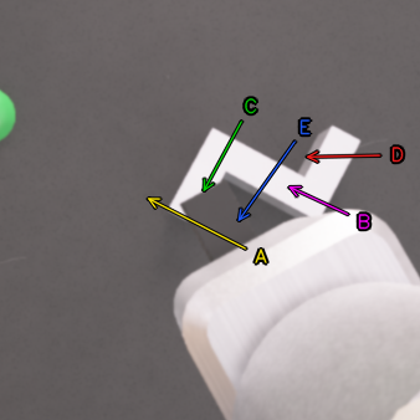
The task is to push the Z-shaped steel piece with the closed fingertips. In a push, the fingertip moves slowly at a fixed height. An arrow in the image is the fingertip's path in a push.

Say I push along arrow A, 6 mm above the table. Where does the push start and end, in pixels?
From (245, 248) to (148, 198)

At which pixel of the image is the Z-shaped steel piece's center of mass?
(260, 177)

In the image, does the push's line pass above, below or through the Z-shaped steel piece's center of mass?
Below it

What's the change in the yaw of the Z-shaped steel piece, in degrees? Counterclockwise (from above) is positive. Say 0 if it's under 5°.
-26
